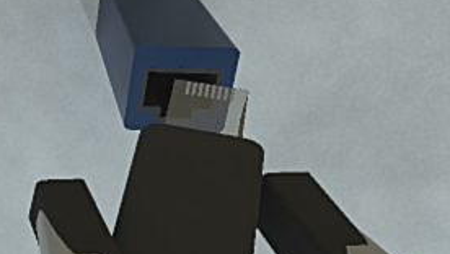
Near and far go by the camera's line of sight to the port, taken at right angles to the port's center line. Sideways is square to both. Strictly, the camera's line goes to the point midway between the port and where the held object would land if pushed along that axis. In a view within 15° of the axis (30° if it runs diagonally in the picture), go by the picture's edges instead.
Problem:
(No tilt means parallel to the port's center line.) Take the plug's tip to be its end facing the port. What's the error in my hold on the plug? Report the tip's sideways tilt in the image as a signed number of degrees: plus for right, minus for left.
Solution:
22°
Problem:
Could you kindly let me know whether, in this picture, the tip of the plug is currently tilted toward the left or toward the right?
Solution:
The tip is tilted toward the right.
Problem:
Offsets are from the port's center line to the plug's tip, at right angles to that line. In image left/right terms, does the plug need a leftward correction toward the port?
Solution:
Yes
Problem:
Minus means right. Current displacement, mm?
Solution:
-3.5 mm
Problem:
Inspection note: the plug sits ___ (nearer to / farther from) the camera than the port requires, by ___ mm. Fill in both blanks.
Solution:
Nearer to, 1.8 mm
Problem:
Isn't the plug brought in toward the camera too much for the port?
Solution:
Yes
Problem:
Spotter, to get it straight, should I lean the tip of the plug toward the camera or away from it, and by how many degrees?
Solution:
Away from the camera, 6°
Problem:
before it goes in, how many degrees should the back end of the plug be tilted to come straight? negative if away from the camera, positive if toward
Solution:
+6°
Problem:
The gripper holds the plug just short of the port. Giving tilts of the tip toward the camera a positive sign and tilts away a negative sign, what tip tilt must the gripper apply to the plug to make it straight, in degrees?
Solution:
-6°
